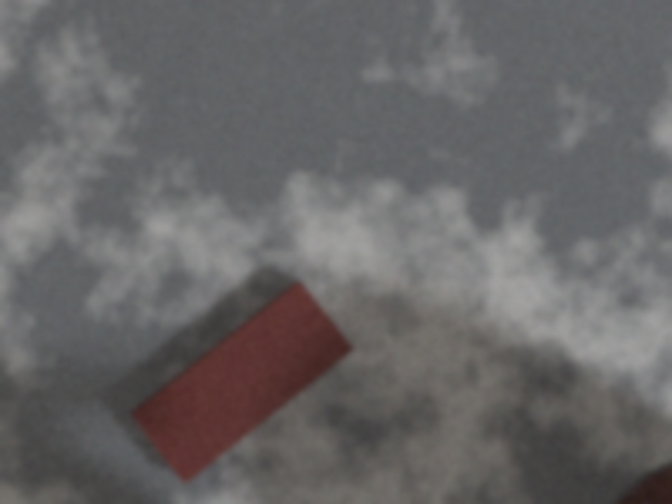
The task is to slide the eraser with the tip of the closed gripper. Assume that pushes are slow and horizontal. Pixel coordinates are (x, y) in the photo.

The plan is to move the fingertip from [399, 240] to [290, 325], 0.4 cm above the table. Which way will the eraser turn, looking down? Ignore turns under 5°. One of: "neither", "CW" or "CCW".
neither
